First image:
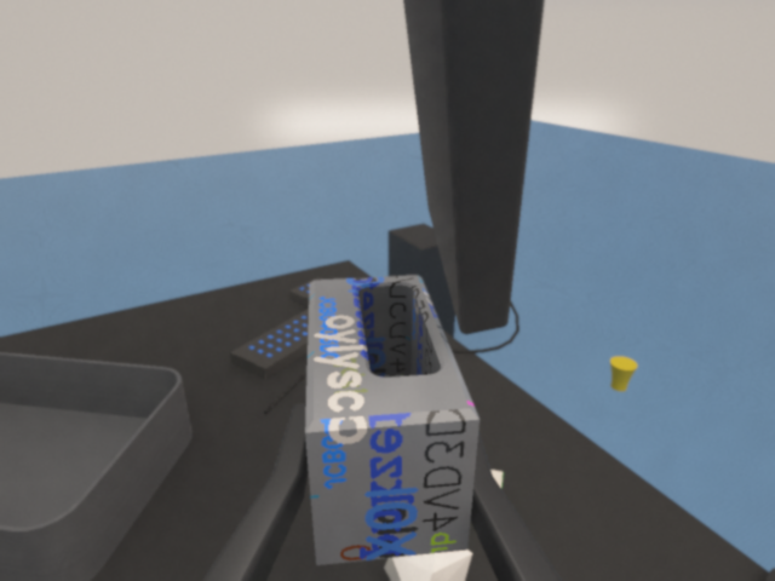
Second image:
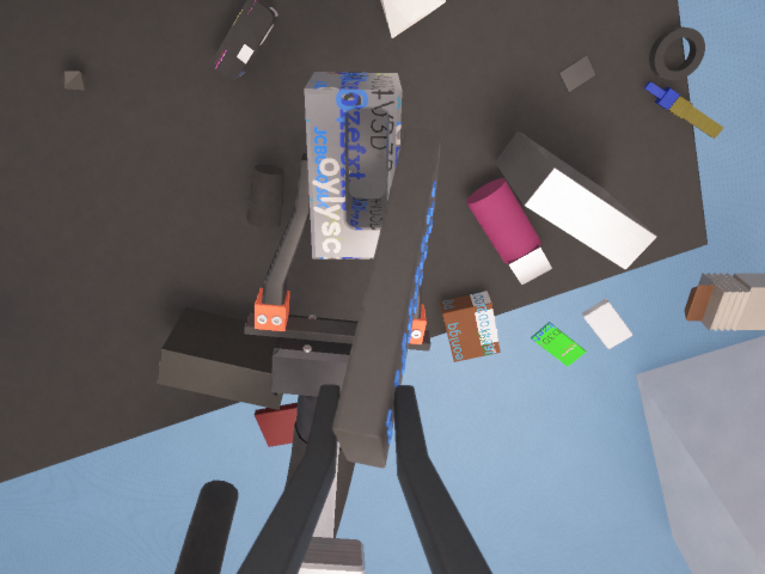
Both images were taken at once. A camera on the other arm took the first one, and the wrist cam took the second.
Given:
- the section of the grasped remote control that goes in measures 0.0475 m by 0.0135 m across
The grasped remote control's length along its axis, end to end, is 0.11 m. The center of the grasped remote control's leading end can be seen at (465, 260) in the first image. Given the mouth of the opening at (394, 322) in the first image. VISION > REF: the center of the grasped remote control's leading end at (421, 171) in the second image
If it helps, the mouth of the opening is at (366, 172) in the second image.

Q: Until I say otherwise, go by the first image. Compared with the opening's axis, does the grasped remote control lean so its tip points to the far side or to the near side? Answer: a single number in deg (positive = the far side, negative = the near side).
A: 33.7
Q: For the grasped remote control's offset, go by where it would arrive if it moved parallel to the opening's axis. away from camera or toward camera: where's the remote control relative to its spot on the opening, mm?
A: away from camera, 10.2 mm
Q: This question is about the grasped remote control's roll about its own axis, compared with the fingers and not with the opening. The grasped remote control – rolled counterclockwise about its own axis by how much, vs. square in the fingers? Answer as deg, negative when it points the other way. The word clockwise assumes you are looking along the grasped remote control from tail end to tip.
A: 3.4
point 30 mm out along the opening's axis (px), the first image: (395, 225)
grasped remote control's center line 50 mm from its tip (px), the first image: (461, 133)
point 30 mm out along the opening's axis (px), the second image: (366, 197)
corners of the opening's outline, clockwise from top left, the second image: (344, 109), (390, 109), (386, 228), (345, 228)
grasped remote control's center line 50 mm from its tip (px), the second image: (397, 280)
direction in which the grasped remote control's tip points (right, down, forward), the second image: [0.20, -0.86, 0.46]
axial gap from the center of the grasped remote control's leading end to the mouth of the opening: 16.1 mm
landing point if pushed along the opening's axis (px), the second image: (418, 159)
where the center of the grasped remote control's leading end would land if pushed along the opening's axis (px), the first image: (461, 308)
